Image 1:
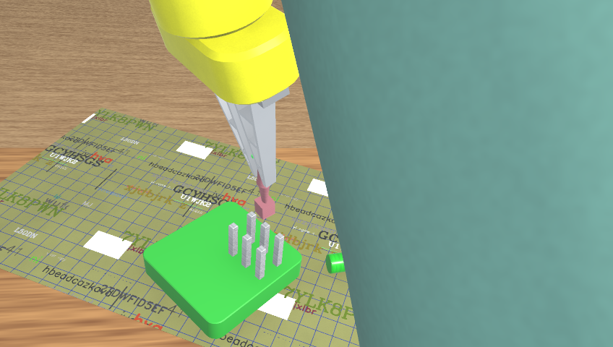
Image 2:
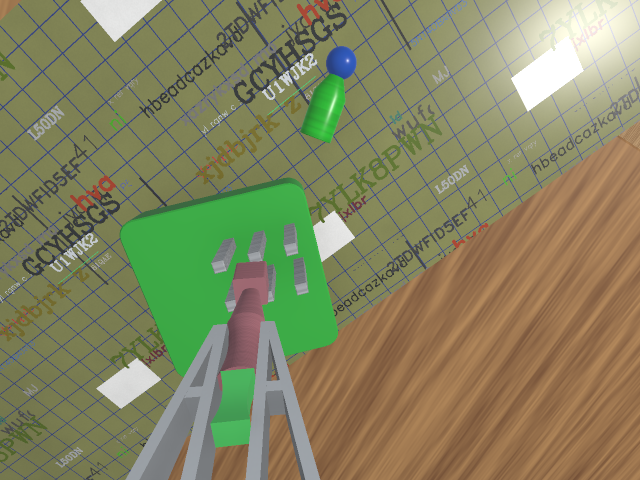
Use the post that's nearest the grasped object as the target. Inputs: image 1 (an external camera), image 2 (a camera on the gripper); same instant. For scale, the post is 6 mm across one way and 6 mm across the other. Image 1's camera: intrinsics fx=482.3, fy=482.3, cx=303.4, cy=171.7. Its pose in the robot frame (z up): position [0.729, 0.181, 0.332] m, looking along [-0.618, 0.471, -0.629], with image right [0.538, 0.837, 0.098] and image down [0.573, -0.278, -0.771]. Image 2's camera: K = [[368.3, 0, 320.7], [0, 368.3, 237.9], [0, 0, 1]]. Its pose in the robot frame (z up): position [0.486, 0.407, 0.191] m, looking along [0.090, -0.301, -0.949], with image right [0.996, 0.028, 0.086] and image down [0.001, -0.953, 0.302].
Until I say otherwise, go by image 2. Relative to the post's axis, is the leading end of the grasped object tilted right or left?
left
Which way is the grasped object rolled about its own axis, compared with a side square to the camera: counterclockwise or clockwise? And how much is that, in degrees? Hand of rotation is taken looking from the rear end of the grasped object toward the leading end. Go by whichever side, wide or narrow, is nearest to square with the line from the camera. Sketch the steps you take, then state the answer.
Across its leading end, its midline runs from [237, 275] to [267, 273]
Square to the camera, that would run from [237, 273] to [267, 276]
So it's rolled about 12° counterclockwise
Answer: counterclockwise, 12°
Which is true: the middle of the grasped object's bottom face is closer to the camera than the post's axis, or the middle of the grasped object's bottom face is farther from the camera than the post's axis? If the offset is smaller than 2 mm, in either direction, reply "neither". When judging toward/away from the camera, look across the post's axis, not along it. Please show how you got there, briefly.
Image 2: leading end at [252, 274], post at [254, 258]
Image 1: leading end at [265, 212], post at [265, 224]
Let g be the gap along the axis, d the offset away from image 2's camera, and s the offset to the right in image 2
s ≈ 0.8 mm
In image 2 it looks 7.1 mm out along the axis: 0.36 g + 0.93 d - 0.01 s = 7.1
In image 1 it looks 10.8 mm out along the axis: 0.7 g - 0.22 d - 0.68 s = 10.8
Solving: g = 16.6 mm, d = 1.2 mm
Answer: neither
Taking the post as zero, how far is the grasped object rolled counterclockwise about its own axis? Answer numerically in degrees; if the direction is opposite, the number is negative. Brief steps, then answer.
Across its leading end, its midline runs from [237, 275] to [267, 273]
Matched to the post, that would run from [238, 278] to [267, 271]
So it's rolled about 10° clockwise
Answer: -10
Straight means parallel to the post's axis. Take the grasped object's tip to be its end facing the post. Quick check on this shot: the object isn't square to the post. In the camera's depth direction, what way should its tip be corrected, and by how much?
Away from the camera, 6°
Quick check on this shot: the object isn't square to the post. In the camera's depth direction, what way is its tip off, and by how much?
Toward the camera, 6°
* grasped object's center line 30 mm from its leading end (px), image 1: [263, 188]
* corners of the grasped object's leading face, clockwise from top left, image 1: [254, 210], [267, 204], [275, 213], [262, 220]
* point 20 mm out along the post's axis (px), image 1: [266, 208]
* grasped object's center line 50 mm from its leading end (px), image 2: [243, 351]
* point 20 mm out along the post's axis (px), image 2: [251, 274]
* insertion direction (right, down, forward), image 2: [-0.09, -0.30, 0.95]
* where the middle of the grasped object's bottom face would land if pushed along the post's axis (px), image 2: [255, 261]
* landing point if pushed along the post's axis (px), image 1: [264, 225]
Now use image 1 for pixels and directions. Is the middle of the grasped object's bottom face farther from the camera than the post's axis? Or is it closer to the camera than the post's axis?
closer
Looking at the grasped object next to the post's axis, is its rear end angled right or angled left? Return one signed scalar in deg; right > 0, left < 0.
-5
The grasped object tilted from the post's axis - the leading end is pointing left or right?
right
